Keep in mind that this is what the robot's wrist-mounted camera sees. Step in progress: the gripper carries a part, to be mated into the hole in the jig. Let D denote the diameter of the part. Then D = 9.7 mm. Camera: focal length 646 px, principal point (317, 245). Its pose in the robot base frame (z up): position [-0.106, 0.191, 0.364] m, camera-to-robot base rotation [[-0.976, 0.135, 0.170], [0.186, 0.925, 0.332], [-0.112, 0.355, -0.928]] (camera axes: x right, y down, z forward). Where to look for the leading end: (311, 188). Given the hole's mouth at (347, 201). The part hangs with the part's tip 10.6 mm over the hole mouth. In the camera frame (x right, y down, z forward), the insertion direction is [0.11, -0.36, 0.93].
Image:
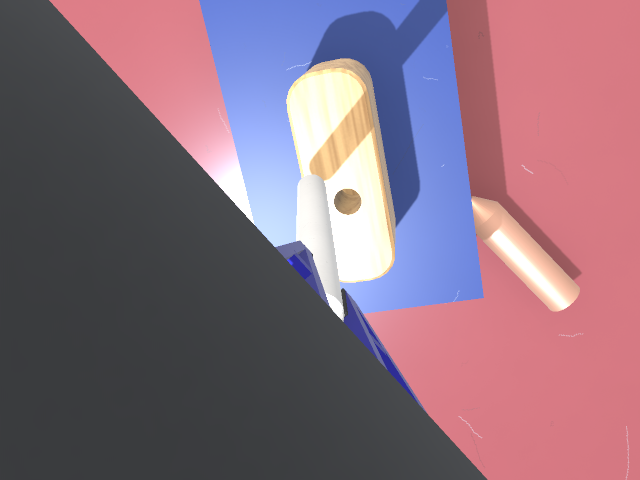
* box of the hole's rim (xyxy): [333, 188, 361, 214]
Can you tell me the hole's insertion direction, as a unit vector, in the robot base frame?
[0.00, 0.00, -1.00]
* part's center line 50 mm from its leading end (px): (314, 232)
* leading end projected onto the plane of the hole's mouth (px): (315, 180)
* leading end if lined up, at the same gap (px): (345, 210)
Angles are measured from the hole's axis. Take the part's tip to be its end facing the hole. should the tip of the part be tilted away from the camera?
no
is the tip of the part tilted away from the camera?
yes
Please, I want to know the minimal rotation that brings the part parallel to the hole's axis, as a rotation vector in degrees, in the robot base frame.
[0, 8, 0]
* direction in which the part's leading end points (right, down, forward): [-0.02, -0.33, 0.95]
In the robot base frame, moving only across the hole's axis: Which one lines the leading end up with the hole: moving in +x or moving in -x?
-x
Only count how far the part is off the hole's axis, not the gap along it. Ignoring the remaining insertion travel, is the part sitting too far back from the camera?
No.
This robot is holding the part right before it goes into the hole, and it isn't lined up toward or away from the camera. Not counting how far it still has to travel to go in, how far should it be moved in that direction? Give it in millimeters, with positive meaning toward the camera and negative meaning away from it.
-3.9 mm
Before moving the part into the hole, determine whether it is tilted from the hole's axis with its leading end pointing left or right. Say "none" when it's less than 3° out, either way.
left
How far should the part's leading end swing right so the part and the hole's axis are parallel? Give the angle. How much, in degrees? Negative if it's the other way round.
+7
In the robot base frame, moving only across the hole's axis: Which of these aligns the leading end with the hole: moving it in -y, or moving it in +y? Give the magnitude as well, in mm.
+y, 9.7 mm
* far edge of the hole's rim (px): (343, 214)
